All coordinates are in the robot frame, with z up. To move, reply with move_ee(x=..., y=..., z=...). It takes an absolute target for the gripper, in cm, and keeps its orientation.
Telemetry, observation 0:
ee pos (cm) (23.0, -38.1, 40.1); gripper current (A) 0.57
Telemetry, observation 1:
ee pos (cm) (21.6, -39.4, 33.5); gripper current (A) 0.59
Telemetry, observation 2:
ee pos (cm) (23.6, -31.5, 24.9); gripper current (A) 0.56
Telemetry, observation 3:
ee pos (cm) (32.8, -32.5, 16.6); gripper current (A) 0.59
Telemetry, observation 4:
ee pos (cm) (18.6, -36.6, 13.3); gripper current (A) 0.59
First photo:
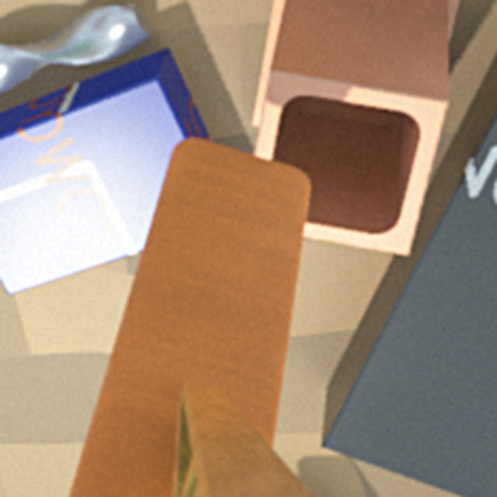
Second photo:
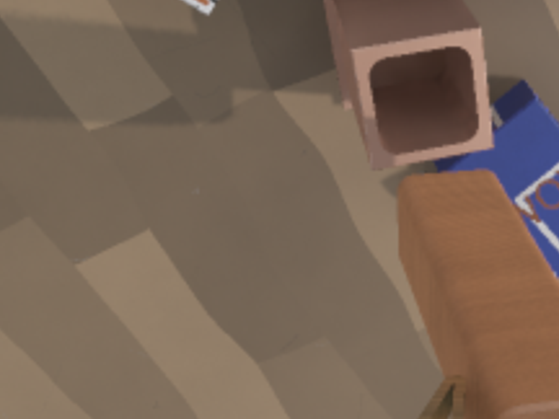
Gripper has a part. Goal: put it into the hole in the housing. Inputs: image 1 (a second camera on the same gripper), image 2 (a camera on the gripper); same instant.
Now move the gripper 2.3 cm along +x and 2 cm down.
move_ee(x=20.9, y=-36.6, z=11.3)
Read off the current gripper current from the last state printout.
0.59 A
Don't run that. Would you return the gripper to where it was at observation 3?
move_ee(x=32.8, y=-32.5, z=16.6)
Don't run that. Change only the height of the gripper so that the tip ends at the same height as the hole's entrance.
move_ee(x=18.6, y=-36.6, z=11.0)
